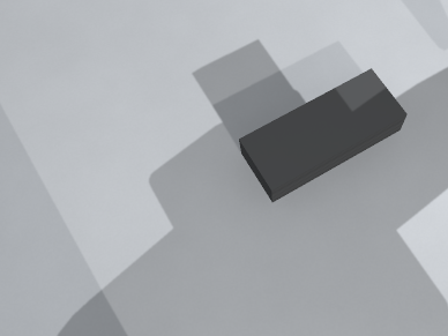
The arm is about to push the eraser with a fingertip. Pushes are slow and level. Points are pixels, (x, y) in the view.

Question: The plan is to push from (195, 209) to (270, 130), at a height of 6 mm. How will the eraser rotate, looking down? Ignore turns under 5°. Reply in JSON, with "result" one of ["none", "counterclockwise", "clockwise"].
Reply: {"result": "clockwise"}
